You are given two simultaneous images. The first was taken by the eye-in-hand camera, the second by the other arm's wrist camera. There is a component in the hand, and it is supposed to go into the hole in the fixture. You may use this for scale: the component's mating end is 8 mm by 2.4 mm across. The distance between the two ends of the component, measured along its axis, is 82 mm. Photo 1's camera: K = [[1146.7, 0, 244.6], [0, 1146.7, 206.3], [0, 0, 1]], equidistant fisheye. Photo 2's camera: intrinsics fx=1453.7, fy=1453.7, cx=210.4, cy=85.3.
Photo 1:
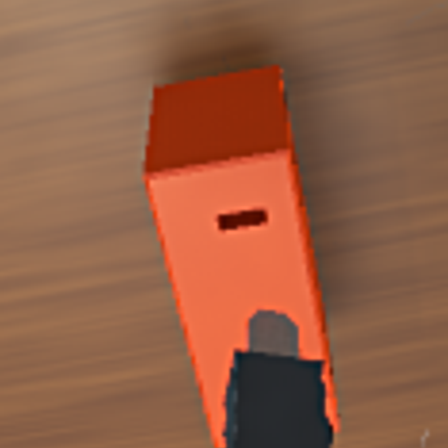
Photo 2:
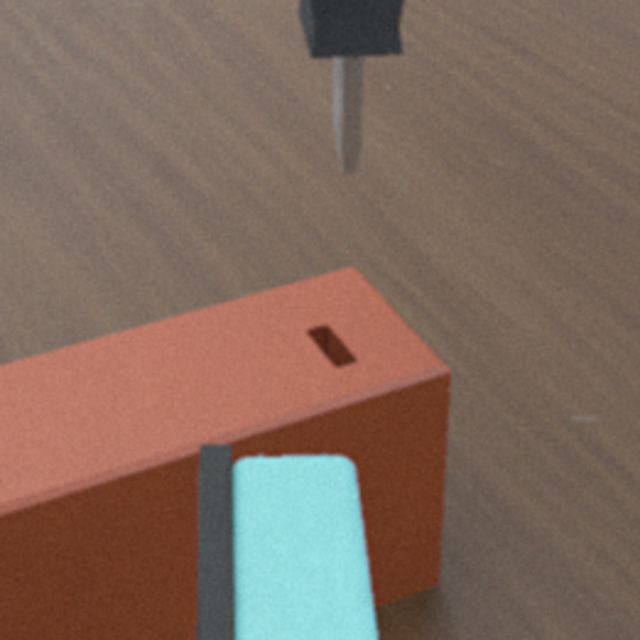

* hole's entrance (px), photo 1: (242, 219)
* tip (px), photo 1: (271, 313)
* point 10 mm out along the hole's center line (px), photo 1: (243, 249)
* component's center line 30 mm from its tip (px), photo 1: (275, 440)
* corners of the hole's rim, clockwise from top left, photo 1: (215, 215), (265, 207), (269, 223), (219, 231)
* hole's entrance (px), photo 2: (331, 345)
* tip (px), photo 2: (346, 166)
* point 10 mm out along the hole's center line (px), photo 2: (331, 282)
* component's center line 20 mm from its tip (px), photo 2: (349, 12)
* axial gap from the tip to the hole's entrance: 0.0293 m
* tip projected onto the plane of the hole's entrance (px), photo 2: (343, 363)
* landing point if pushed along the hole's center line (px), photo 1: (264, 217)
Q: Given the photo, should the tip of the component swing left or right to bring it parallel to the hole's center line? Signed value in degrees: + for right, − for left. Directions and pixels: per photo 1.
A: -1
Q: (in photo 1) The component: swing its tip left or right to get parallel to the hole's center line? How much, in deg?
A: left, 1 degree
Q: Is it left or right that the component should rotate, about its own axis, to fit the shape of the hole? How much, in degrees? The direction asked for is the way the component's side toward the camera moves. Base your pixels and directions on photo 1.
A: left, 20 degrees
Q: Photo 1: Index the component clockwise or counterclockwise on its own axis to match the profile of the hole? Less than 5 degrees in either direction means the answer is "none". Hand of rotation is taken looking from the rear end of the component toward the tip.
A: counterclockwise
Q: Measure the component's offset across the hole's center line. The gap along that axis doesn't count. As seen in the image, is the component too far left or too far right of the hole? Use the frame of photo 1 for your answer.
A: Too far right
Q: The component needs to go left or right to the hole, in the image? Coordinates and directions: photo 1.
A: Left
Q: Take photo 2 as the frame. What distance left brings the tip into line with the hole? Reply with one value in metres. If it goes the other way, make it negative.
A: +0.0016
